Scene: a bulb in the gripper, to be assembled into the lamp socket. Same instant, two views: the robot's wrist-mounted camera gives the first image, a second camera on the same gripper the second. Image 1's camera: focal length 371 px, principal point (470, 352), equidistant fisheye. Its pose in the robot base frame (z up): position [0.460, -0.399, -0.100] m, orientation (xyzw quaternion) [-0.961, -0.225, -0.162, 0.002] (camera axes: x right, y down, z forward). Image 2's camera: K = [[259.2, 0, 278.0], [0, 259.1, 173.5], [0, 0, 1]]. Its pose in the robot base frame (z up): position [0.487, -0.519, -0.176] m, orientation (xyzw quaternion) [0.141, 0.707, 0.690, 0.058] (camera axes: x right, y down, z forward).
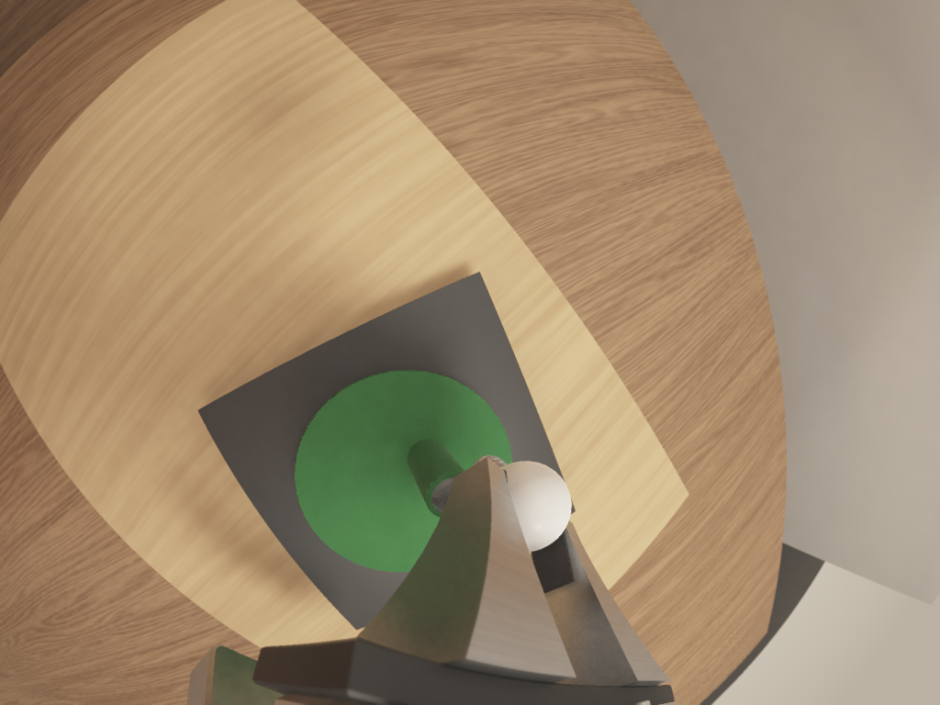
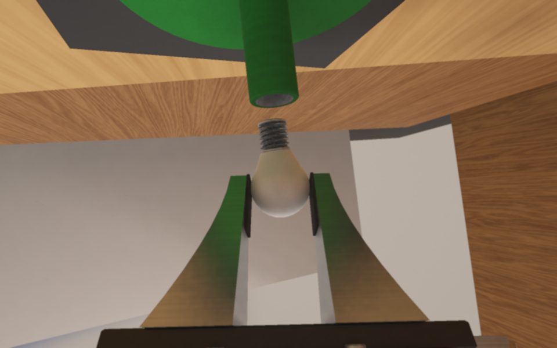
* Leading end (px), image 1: (487, 472)
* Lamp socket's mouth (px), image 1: (451, 496)
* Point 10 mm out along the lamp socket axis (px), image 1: (460, 510)
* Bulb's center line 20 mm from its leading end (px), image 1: (514, 497)
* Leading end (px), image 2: (272, 121)
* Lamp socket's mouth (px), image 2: (274, 100)
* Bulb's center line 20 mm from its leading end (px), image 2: (278, 172)
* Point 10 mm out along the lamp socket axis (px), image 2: (277, 129)
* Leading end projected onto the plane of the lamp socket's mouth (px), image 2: (270, 112)
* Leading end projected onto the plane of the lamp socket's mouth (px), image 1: (482, 468)

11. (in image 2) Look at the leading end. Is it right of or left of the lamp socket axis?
Left

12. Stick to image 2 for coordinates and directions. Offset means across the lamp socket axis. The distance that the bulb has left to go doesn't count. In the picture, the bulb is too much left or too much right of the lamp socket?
Too much left

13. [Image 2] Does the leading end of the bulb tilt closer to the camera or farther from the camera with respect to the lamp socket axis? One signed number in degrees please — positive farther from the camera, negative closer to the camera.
-1

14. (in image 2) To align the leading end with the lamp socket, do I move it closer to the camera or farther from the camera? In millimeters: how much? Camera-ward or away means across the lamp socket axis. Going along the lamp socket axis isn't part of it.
13 mm closer

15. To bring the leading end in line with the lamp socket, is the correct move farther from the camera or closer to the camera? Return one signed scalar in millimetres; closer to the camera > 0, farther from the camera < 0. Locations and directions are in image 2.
13

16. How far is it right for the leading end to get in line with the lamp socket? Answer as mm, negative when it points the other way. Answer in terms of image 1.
-10

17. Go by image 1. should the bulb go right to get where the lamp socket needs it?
no

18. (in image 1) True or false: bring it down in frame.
True
